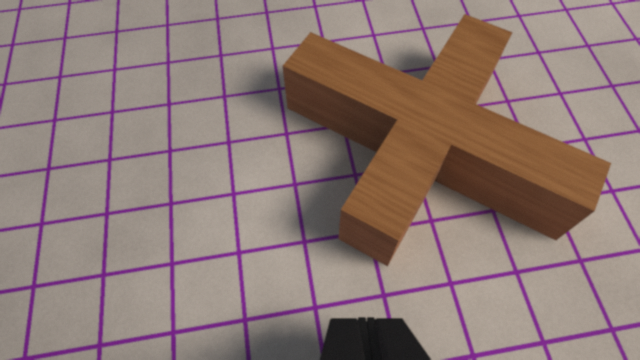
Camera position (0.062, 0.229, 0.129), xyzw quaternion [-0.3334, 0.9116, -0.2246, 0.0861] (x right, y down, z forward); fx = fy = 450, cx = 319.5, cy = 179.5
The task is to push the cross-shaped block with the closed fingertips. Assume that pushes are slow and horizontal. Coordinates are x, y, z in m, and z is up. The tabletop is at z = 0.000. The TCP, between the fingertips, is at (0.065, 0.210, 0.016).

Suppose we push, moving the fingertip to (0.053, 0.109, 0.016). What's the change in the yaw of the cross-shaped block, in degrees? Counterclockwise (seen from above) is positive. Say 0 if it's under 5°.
41
